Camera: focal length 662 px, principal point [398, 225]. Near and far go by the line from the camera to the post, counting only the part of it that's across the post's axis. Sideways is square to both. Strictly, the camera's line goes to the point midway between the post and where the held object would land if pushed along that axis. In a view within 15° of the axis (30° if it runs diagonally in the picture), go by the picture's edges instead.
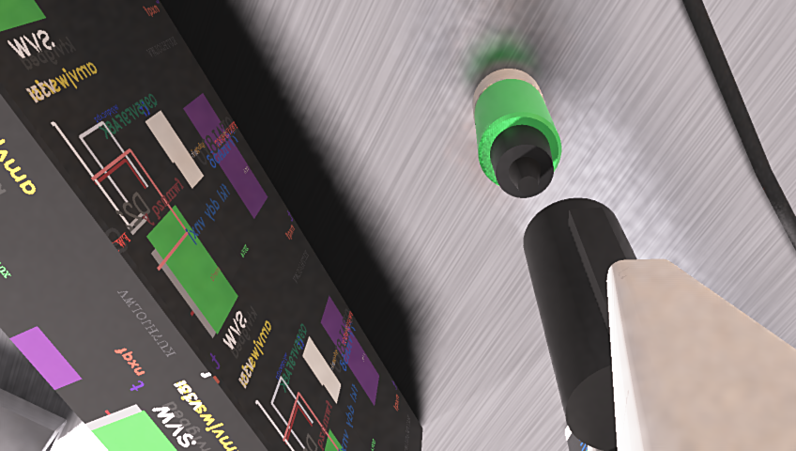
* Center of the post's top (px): [528, 185]
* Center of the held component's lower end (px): [571, 238]
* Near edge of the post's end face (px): [525, 176]
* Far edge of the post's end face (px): [530, 194]
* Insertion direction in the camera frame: [0.08, -0.44, 0.89]
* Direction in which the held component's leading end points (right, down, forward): [0.02, -0.54, 0.84]
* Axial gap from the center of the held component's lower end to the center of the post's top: 3.3 mm
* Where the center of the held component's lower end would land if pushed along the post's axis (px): [567, 228]
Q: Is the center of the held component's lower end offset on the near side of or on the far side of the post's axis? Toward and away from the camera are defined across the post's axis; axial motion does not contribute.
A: Far side
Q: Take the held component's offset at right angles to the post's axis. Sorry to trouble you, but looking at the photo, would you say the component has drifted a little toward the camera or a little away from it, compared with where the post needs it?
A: away
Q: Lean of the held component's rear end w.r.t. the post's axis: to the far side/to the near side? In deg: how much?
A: Far side, 7°
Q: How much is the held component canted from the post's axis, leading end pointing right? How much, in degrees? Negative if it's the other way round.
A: -1
